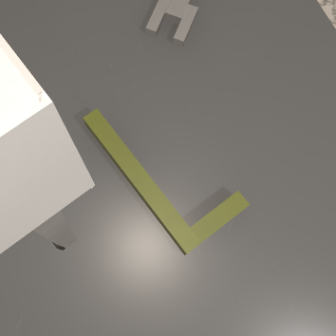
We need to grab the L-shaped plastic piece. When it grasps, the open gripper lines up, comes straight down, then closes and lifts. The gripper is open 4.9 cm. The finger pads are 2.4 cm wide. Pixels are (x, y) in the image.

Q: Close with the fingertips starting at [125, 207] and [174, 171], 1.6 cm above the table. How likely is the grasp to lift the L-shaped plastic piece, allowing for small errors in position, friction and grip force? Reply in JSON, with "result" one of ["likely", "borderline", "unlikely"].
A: {"result": "borderline"}
